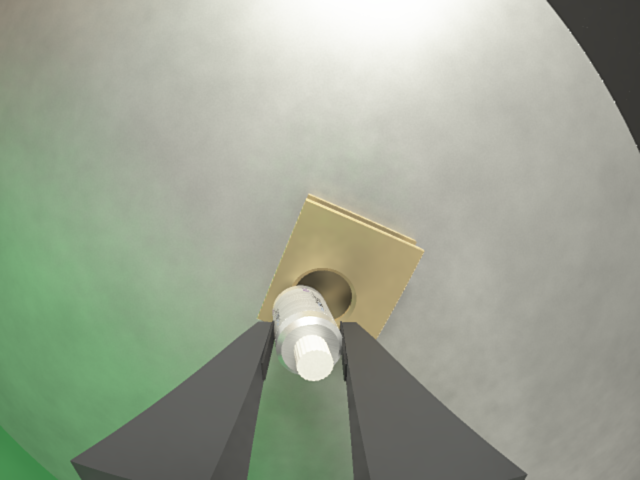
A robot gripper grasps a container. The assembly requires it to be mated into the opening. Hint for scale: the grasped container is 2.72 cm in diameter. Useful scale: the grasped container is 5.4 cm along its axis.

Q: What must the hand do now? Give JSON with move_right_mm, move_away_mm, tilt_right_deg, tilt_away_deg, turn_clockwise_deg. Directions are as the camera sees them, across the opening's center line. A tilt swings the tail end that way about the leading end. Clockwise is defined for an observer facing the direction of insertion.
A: {"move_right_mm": 11.2, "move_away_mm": -6.2, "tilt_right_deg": -11, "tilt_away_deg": 6, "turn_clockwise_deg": 0}

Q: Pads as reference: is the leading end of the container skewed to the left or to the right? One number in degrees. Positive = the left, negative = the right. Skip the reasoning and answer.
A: +9

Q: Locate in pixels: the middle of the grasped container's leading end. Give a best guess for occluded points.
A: (299, 309)

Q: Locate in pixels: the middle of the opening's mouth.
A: (322, 299)

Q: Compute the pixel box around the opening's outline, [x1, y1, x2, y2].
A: [293, 271, 352, 325]

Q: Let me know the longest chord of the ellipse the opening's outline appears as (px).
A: 59 px

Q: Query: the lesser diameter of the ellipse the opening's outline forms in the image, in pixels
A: 53 px

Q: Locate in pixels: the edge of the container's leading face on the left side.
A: (276, 308)

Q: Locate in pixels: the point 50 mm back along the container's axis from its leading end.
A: (313, 359)

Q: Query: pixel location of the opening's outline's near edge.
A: (326, 271)

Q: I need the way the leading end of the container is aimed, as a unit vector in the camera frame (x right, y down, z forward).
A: [-0.16, -0.19, 0.97]

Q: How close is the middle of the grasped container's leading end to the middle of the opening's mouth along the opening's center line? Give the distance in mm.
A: 2.5 mm

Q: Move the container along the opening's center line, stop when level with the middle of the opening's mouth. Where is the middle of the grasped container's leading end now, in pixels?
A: (299, 307)
